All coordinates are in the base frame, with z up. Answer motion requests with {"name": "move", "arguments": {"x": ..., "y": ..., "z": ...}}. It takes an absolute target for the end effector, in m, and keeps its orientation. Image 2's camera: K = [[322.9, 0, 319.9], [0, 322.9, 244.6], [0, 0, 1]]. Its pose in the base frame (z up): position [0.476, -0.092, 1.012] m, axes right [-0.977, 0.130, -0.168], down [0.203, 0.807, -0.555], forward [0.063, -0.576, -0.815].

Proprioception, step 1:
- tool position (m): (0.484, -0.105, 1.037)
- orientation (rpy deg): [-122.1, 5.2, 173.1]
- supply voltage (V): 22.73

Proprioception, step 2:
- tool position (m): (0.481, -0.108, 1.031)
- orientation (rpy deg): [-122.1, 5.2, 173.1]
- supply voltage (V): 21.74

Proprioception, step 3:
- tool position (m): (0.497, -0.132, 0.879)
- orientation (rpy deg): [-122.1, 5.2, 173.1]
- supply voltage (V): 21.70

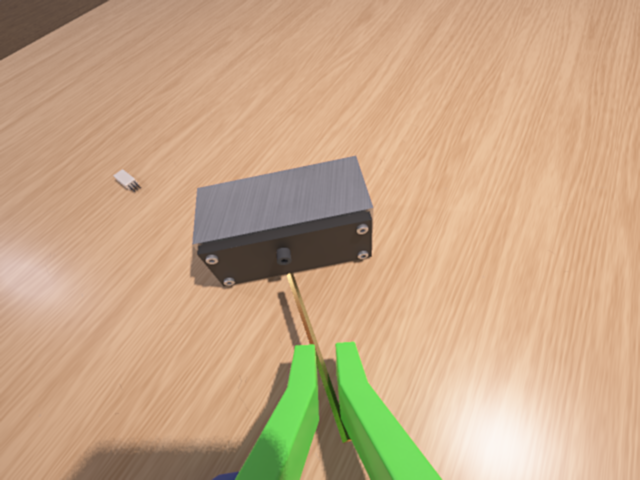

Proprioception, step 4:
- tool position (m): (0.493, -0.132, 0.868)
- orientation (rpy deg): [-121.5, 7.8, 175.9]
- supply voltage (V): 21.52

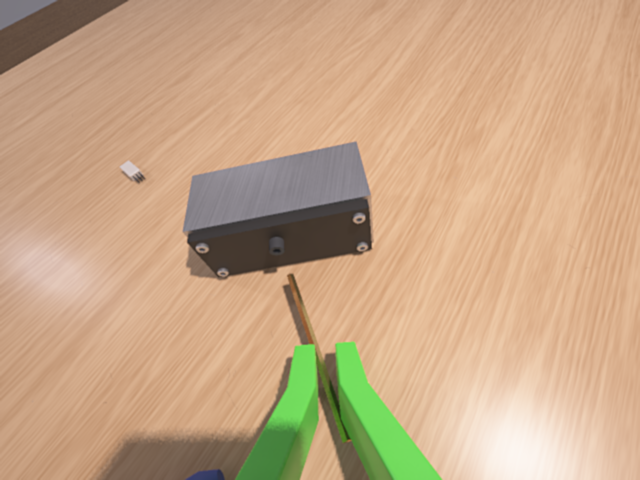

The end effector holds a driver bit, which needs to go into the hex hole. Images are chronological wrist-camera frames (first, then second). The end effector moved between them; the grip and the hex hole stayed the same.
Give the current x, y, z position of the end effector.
(0.493, -0.132, 0.868)
